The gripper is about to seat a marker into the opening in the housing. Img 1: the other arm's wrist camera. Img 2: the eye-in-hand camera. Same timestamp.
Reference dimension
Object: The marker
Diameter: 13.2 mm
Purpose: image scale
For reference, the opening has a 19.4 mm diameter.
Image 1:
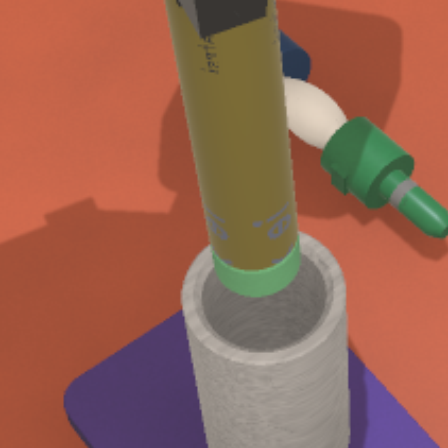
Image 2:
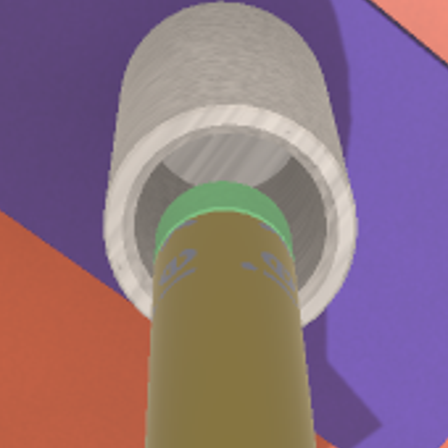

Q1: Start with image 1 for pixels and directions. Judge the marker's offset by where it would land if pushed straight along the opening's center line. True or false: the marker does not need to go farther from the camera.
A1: True
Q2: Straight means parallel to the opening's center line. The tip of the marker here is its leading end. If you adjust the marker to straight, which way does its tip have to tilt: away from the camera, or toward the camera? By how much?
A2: Toward the camera, 2.6 degrees
